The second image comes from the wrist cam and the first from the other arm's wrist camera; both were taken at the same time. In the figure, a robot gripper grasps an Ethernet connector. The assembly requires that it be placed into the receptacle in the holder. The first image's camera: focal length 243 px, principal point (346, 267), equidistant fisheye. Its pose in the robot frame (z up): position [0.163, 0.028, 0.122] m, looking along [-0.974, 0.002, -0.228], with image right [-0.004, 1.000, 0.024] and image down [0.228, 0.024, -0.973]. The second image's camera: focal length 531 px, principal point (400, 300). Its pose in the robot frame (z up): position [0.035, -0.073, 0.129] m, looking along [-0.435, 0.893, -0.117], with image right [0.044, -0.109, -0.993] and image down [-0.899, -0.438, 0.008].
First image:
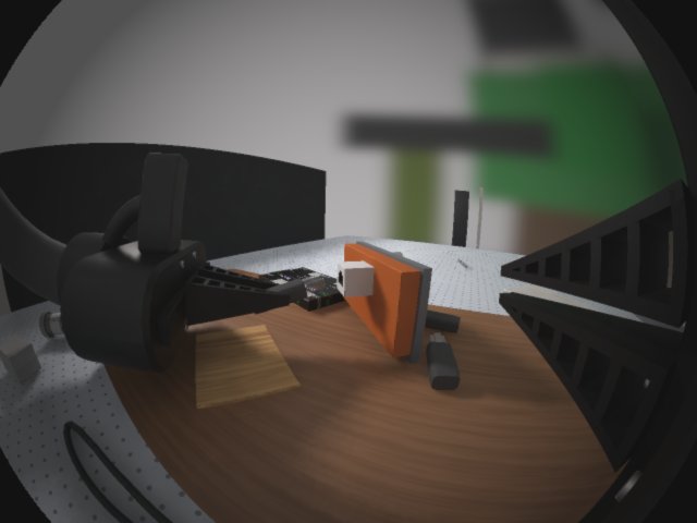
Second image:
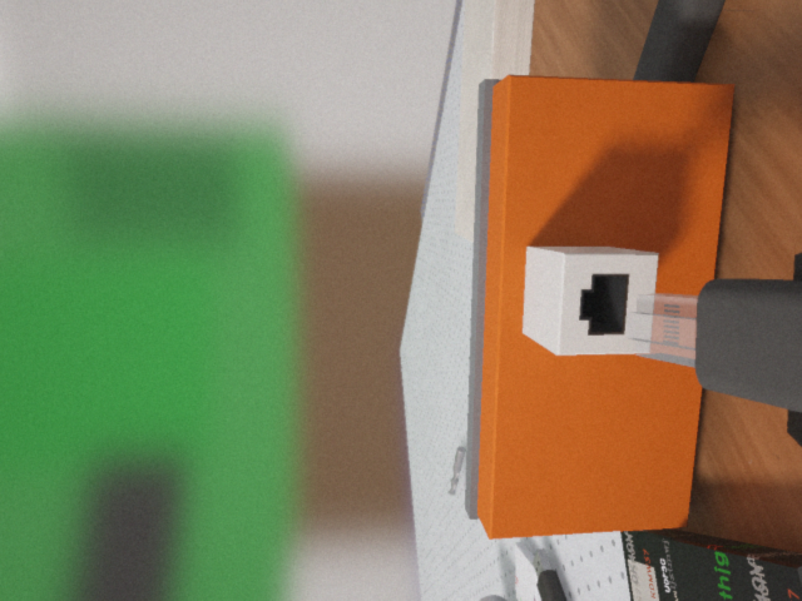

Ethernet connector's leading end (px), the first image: (322, 280)
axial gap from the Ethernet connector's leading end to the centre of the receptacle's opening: 13.6 mm
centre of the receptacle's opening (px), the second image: (608, 304)
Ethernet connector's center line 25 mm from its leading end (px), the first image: (291, 291)
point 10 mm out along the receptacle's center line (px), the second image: (633, 313)
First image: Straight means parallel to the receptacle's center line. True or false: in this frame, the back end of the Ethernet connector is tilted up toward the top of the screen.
False
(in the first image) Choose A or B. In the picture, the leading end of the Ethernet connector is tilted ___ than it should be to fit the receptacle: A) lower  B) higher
B
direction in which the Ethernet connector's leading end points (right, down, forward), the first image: [0.90, -0.30, 0.30]
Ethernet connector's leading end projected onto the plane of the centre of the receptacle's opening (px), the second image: (612, 311)
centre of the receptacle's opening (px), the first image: (340, 279)
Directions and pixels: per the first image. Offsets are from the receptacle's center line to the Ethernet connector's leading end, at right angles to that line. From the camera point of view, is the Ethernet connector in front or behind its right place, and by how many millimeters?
Behind, 1.7 mm
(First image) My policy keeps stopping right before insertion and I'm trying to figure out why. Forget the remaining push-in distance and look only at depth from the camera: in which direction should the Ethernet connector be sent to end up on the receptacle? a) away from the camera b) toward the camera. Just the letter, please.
b
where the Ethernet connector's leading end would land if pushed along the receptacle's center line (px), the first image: (340, 279)
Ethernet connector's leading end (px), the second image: (648, 323)
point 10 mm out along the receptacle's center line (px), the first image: (327, 279)
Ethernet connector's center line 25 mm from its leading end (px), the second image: (782, 341)
